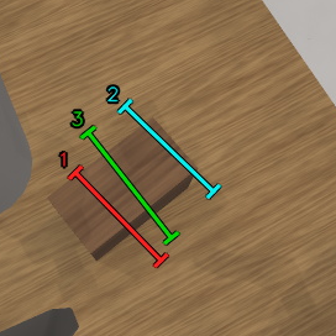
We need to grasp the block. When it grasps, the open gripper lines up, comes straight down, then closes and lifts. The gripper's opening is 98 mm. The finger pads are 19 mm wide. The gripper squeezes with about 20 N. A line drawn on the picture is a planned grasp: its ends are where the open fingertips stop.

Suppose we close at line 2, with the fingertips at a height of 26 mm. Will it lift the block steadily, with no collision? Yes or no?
Yes
